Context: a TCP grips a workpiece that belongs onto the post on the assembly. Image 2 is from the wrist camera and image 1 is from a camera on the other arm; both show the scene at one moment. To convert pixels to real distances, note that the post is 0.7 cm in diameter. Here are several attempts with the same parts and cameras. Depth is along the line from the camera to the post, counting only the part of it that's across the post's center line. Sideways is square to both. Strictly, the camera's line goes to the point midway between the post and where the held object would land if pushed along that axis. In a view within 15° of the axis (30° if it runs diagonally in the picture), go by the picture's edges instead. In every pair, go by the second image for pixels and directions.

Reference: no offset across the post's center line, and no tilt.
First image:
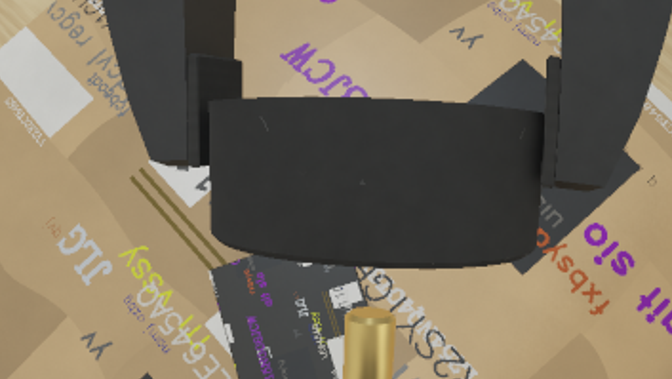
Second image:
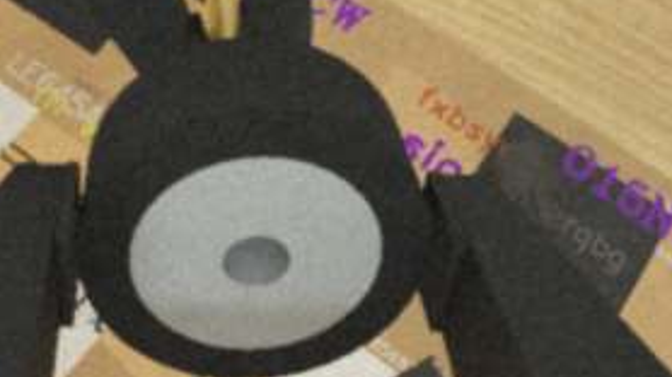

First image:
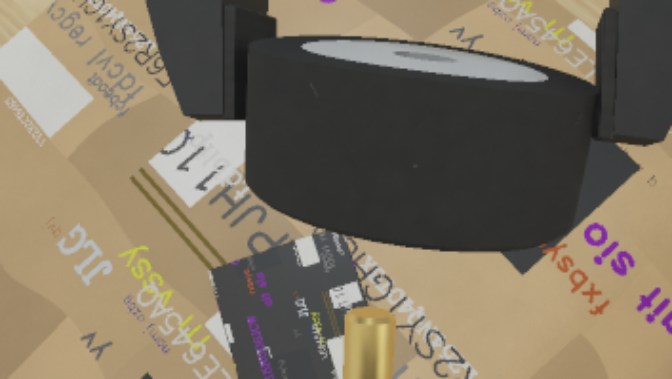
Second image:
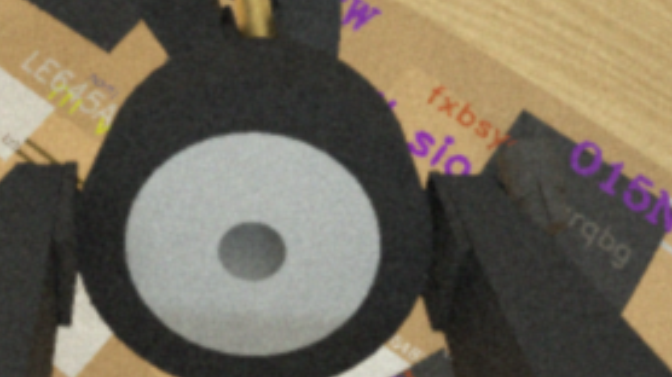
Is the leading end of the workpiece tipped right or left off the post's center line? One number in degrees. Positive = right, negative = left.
4
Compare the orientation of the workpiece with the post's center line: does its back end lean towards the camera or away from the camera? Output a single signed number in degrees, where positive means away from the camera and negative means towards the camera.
-12
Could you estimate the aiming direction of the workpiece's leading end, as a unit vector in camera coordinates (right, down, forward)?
[0.13, -0.40, 0.91]
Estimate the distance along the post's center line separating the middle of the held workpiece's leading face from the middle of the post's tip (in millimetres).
17

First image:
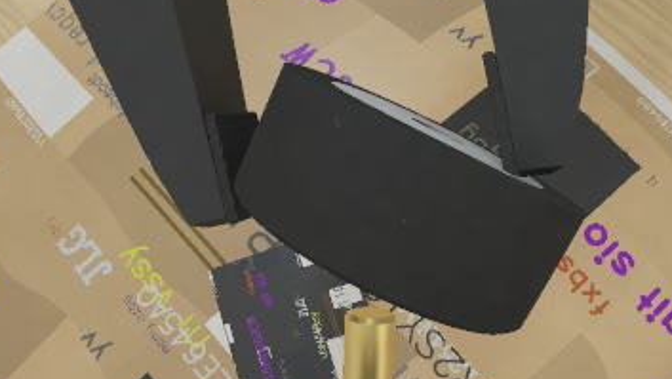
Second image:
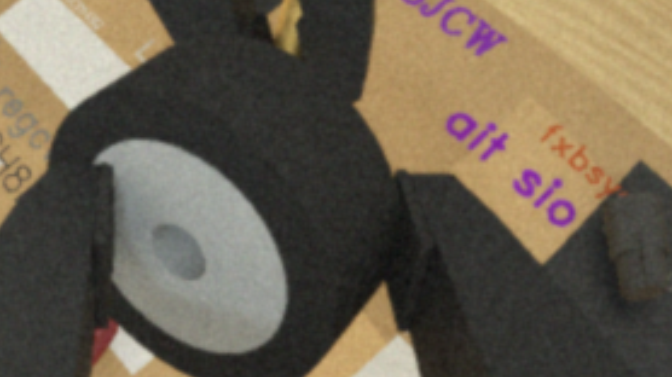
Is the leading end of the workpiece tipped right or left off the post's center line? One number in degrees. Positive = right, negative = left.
24
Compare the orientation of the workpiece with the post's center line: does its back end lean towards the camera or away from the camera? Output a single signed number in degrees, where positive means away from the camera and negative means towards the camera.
4
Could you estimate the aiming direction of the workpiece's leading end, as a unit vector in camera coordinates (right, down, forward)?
[0.61, -0.46, 0.65]
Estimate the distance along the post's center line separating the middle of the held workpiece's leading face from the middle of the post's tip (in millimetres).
9

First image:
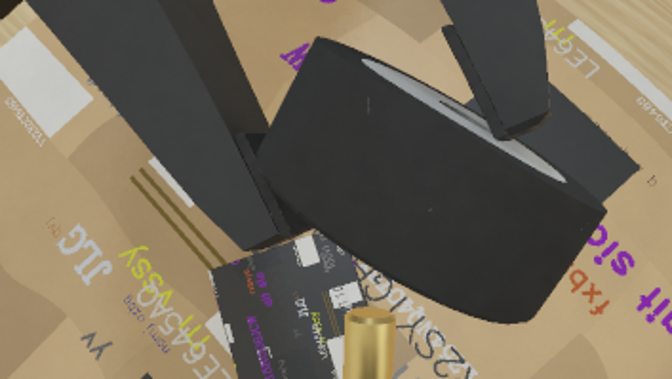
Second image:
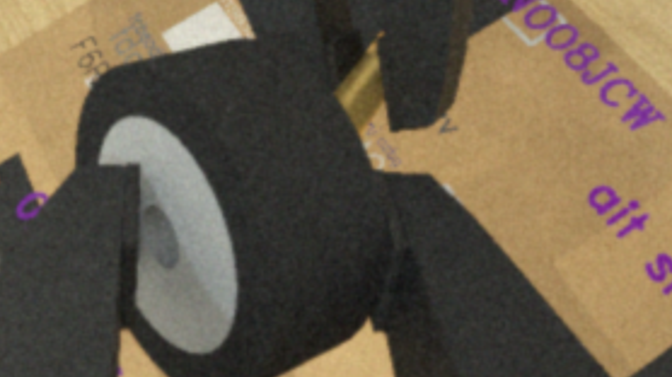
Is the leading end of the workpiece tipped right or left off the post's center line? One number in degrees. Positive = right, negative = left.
26
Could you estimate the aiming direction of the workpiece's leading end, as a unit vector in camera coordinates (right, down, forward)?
[0.84, -0.26, 0.48]
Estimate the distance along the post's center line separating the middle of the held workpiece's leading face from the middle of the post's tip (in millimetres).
11
